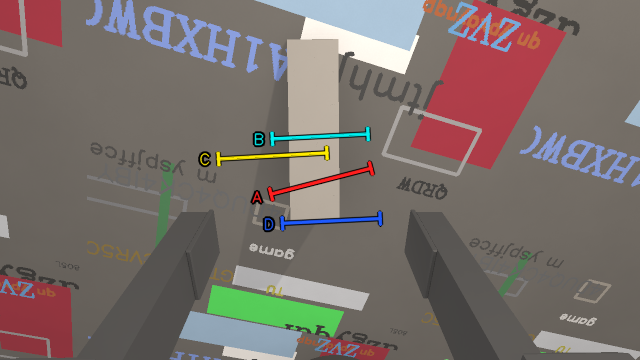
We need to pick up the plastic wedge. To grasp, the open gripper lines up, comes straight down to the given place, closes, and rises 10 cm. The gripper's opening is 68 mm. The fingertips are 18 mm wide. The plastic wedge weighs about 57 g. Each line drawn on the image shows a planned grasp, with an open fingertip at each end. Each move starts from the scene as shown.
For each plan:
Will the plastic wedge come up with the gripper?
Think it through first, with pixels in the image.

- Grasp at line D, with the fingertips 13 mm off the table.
Open fingertips: (282, 223) and (380, 218)
Way in: clear.
Between the pads: nothing. They close 7 mm to the side of it.
Answer: No

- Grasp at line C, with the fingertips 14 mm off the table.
Open fingertips: (218, 159) and (326, 152)
Way in: a finger hits the plastic wedge at (329, 175).
Answer: No
